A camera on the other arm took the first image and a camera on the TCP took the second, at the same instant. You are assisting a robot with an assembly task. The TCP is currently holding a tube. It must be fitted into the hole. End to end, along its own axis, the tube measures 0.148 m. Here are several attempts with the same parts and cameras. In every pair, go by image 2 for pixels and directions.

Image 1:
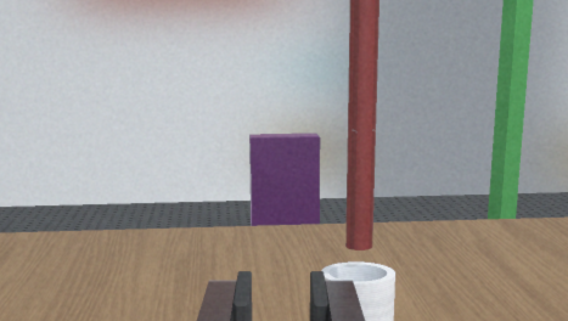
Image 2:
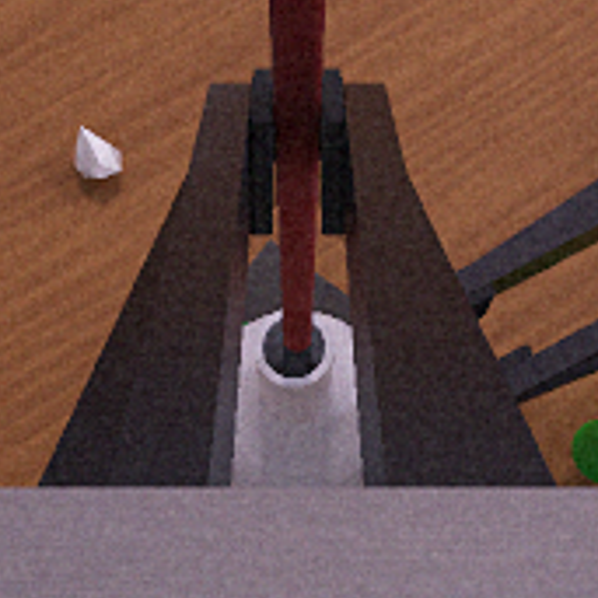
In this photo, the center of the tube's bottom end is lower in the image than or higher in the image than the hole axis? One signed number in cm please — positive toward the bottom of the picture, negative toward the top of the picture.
-0.04
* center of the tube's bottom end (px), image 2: (297, 337)
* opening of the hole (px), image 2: (293, 346)

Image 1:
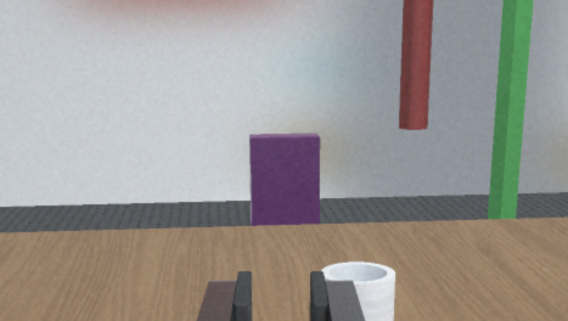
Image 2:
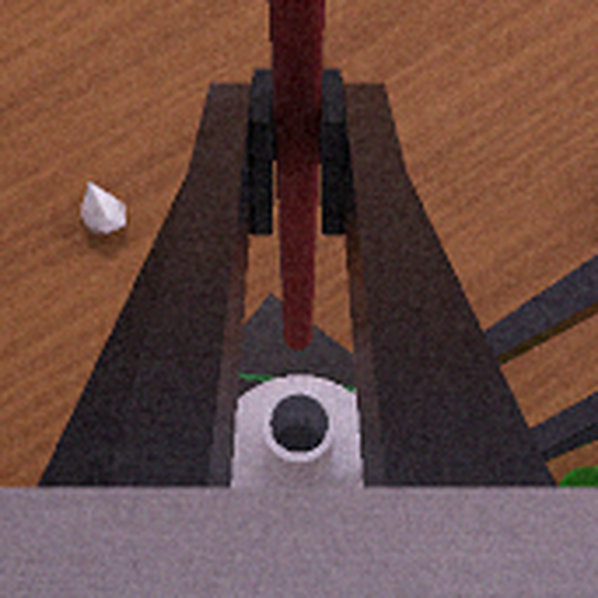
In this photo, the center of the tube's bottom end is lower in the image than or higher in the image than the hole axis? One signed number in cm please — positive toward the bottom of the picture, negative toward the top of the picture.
-0.96
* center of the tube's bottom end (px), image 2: (297, 335)
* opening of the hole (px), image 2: (299, 423)
